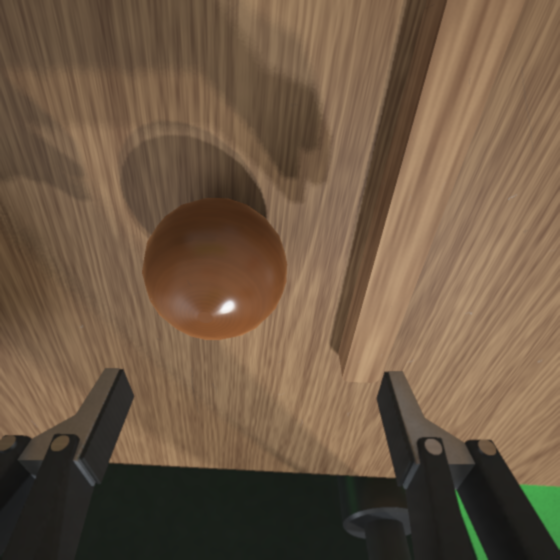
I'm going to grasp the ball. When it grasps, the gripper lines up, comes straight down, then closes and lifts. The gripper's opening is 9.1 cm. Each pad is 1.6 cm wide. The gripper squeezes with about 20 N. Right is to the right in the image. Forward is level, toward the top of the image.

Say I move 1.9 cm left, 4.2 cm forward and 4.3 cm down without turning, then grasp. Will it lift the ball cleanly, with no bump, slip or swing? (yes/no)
no

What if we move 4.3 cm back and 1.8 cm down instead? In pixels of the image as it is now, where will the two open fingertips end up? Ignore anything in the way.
[165, 406] and [356, 408]

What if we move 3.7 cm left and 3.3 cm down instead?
[71, 319] and [279, 321]

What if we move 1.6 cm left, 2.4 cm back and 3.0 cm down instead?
[130, 361] and [323, 363]

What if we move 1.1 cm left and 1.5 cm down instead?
[114, 351] and [343, 353]
